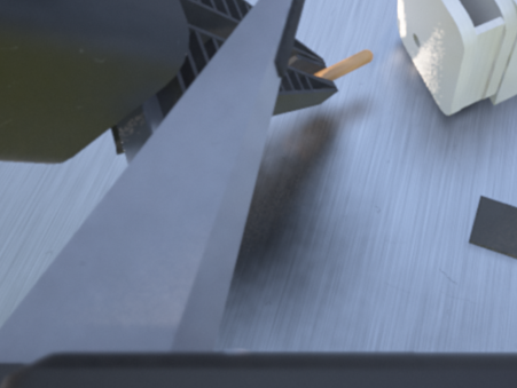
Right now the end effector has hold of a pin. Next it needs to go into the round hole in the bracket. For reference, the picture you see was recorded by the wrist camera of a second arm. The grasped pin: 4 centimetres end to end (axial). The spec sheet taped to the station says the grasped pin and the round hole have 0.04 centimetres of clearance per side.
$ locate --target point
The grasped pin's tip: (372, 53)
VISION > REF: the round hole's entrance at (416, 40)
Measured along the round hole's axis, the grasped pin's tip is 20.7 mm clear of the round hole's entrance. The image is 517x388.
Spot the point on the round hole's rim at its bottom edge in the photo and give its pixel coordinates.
(419, 47)
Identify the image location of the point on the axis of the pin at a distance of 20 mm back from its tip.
(330, 74)
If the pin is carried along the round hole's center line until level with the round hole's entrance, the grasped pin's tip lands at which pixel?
(415, 35)
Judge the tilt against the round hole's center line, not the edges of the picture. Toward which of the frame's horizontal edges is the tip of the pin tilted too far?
Toward the top edge
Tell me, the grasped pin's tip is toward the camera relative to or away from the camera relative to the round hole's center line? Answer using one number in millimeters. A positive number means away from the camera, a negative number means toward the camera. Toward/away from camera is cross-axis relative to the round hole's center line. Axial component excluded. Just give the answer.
-0.9
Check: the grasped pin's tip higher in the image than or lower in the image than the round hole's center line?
Higher
